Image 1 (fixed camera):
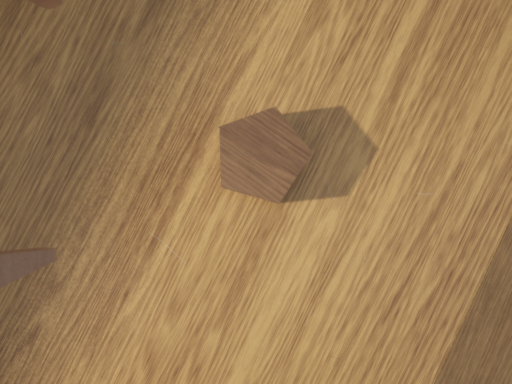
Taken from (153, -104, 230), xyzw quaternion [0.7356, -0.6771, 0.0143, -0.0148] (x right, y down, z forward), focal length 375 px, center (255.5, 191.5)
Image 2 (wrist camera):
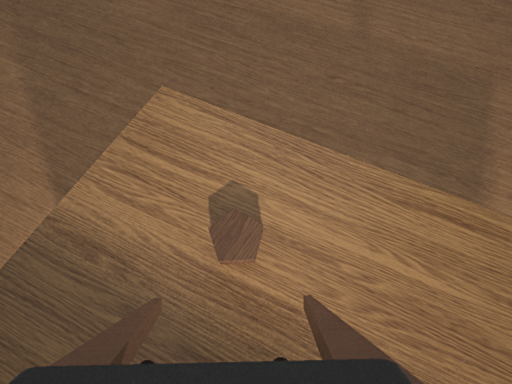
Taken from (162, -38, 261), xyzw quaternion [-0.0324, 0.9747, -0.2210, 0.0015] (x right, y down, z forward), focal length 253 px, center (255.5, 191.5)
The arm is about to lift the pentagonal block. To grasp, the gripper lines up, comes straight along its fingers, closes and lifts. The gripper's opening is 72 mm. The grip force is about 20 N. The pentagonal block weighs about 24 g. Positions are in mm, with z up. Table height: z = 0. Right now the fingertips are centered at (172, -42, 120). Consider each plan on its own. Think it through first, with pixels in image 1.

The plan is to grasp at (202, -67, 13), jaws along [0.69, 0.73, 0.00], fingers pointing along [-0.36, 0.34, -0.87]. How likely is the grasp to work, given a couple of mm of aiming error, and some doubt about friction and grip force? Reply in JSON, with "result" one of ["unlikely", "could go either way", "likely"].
Open fingertips: (159, 73) and (241, 164)
Their height above the table: 13 mm
Way in: a finger hits the pentagonal block at (249, 154).
Answer: {"result": "unlikely"}

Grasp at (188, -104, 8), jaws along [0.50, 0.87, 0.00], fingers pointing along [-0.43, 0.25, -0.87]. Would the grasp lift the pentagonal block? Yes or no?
Open fingertips: (210, 116) and (309, 184)
Their height above the table: 8 mm
Way in: clear.
The fingers overlap it by 17 mm from their tips.
Width at the pads: 50 mm
Once gripped, the pads press on it about 20° from head-on.
Weight: about 24 g
Center of mass: (261, 157)
The pads can hold that.
Answer: Yes

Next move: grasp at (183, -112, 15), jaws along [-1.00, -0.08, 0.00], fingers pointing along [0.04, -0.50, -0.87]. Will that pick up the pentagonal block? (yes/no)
Open fingertips: (273, 219) and (272, 94)
Their height above the table: 15 mm
Way in: clear.
The fingers overlap it by 8 mm from their tips.
Width at the pads: 54 mm
Once gripped, the pads press on it about 10° from head-on.
Weight: about 24 g
Center of mass: (261, 157)
The pads can hold that.
Answer: yes

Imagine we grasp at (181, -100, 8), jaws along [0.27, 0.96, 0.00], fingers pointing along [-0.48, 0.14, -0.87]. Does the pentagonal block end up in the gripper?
Open fingertips: (197, 138) and (310, 180)
Their height above the table: 8 mm
Way in: clear.
The fingers overlap it by 16 mm from their tips.
Width at the pads: 54 mm
Once gripped, the pads press on it about 5° from head-on.
Weight: about 24 g
Center of mass: (261, 157)
The pads can hold that.
Answer: Yes

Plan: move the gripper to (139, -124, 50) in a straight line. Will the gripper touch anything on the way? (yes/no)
Path of the gripper's tip: (53, 125) to (295, 241)
Height above the table: 120 mm to 50 mm
Nothing is in the way.
Answer: no
